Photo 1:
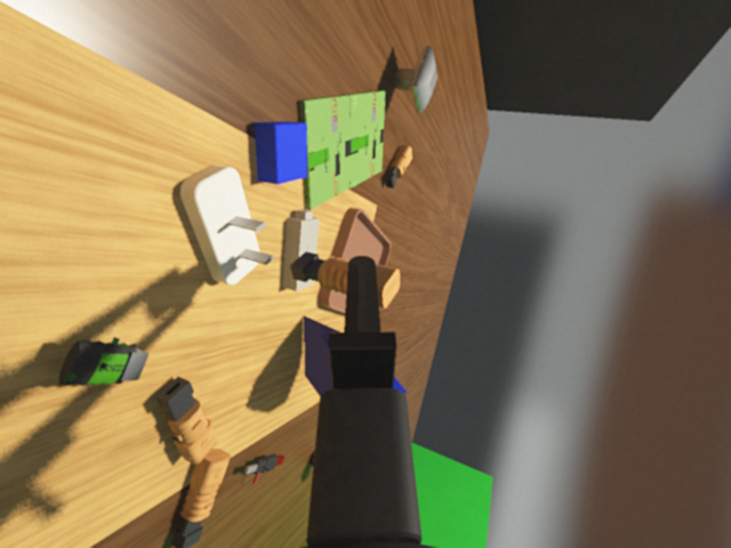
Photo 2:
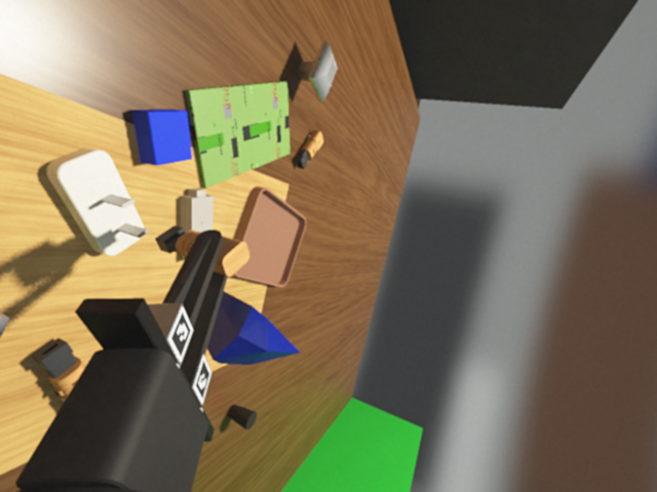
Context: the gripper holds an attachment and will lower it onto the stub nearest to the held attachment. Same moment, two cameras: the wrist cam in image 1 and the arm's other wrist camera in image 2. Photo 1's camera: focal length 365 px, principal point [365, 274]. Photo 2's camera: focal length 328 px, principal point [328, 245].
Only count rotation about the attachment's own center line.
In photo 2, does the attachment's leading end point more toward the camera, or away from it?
away
